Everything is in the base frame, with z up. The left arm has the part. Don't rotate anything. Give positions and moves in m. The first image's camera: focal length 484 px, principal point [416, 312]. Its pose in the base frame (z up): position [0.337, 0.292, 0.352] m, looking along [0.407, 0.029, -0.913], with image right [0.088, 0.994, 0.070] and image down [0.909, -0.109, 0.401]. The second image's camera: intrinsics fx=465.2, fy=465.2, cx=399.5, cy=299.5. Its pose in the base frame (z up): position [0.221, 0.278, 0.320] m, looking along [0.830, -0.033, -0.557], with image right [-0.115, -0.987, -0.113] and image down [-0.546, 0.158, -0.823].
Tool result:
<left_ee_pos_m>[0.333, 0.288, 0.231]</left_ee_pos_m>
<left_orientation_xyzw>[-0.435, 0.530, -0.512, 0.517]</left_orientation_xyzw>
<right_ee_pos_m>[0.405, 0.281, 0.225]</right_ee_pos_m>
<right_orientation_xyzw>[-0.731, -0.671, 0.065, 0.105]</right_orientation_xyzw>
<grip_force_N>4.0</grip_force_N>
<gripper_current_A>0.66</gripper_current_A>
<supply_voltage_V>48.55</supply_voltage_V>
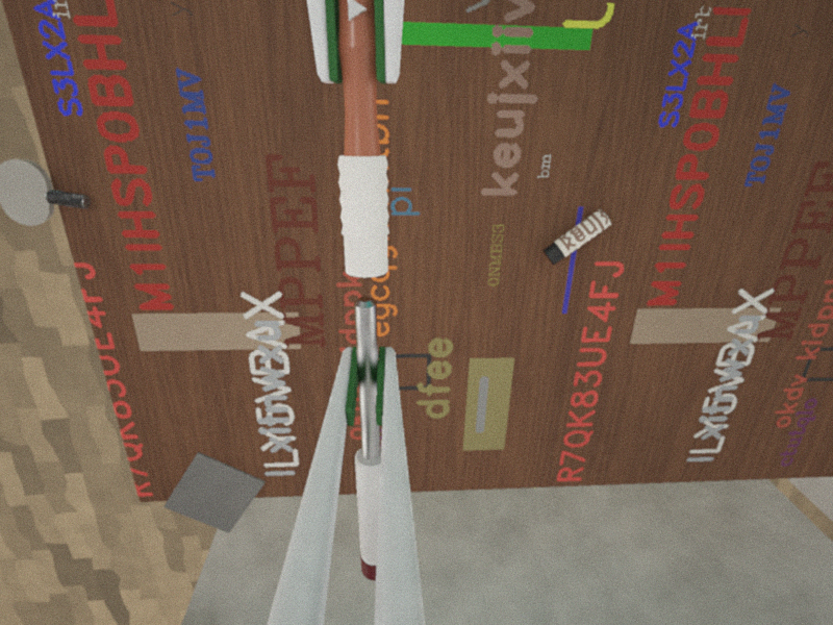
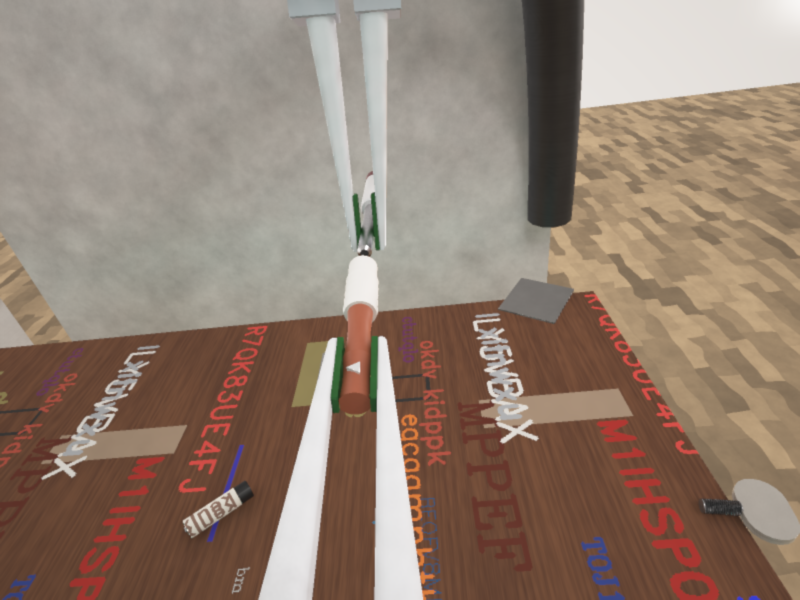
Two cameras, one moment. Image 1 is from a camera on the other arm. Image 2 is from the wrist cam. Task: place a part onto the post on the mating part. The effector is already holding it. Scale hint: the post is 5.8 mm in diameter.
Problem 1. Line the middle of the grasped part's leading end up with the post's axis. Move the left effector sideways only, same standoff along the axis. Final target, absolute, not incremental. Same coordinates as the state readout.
[0.333, 0.287, 0.234]
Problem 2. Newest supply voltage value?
48.55 V
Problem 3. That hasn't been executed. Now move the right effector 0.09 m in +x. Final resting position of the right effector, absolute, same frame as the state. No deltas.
[0.495, 0.281, 0.225]
